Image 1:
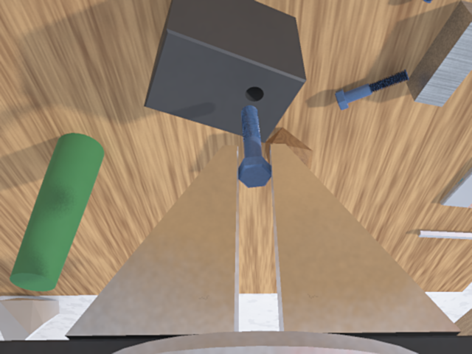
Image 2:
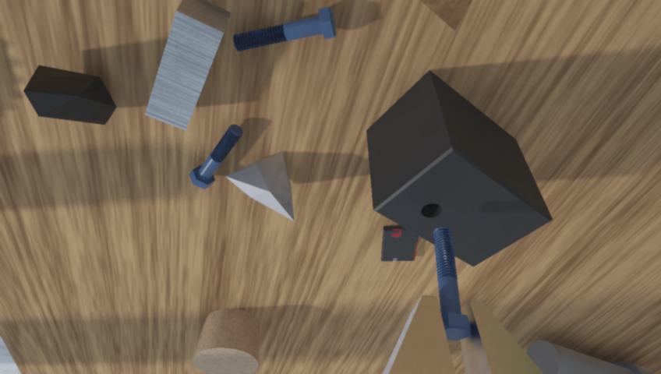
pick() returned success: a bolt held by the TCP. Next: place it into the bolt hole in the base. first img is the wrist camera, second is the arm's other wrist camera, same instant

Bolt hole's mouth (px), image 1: x=254, y=94
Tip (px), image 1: x=249, y=111
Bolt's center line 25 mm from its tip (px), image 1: x=254, y=167
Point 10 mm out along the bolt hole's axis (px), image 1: x=255, y=115
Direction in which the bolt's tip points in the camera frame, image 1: [-0.03, -0.69, 0.72]
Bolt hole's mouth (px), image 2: x=431, y=210
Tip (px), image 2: x=442, y=231
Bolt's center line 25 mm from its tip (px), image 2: x=451, y=319
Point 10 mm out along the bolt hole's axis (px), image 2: x=437, y=238
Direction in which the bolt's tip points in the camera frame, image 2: [0.07, -0.77, 0.64]
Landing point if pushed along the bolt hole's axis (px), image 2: x=437, y=210
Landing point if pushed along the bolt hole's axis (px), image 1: x=248, y=95

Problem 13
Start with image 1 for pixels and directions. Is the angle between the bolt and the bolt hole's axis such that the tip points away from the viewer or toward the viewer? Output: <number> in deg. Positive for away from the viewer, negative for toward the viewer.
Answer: 7

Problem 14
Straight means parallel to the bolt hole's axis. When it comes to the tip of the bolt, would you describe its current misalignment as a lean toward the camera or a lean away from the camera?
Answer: Away

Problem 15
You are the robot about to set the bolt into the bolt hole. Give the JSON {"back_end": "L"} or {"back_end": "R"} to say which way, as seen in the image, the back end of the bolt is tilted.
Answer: {"back_end": "R"}

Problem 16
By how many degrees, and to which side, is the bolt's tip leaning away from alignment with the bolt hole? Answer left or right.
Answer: 2 degrees, left

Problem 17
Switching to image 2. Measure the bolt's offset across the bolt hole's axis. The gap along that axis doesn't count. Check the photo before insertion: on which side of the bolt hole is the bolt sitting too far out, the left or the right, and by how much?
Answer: The right, 1.7 mm

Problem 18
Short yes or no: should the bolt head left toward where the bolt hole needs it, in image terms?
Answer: Yes

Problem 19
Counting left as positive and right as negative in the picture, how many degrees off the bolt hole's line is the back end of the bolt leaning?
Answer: 5°

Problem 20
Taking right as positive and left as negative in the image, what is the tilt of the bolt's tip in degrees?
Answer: 5°

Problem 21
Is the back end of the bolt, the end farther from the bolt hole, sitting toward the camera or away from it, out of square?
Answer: Away from it

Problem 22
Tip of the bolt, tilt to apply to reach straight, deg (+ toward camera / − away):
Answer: -5°
